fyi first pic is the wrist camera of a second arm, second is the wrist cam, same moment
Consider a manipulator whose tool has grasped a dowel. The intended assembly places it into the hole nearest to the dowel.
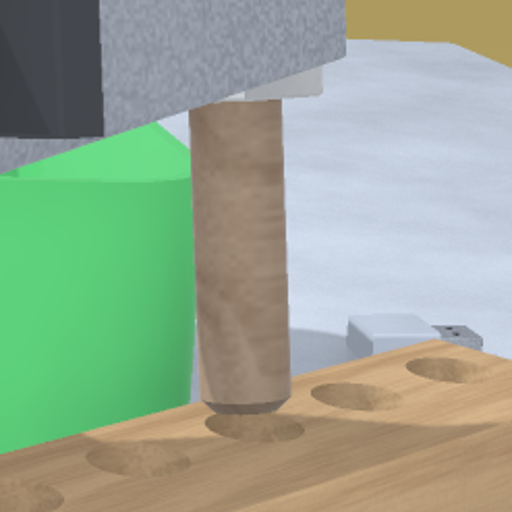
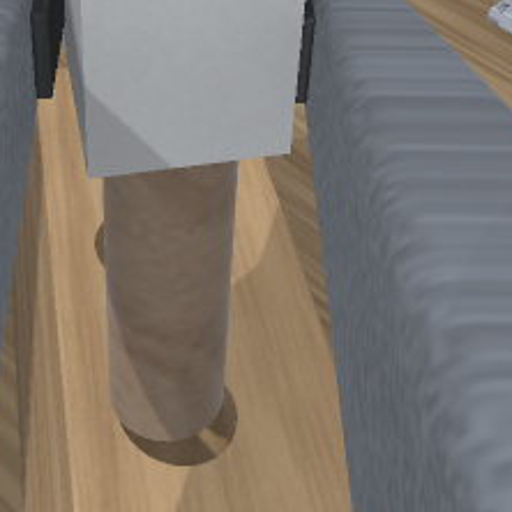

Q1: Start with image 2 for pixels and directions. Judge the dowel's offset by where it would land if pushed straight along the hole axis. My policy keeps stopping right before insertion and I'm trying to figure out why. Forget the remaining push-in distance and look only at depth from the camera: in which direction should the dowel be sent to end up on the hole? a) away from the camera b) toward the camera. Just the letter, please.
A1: a
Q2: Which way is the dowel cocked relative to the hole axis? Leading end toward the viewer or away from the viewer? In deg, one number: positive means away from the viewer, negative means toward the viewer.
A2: 3
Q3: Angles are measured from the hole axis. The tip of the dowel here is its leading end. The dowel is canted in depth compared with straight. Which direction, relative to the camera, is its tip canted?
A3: Away from the camera
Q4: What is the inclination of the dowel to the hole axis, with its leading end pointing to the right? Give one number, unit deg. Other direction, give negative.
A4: 10
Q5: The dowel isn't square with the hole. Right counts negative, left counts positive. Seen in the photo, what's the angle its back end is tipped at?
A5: 10°
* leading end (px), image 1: (245, 409)
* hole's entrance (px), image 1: (254, 426)
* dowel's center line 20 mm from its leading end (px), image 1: (241, 277)
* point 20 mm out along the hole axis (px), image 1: (265, 298)
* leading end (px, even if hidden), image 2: (166, 398)
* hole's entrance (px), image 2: (177, 408)
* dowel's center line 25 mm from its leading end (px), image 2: (168, 257)
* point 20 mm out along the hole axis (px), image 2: (210, 302)
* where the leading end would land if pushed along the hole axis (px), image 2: (162, 409)
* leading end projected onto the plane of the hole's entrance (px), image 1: (244, 423)
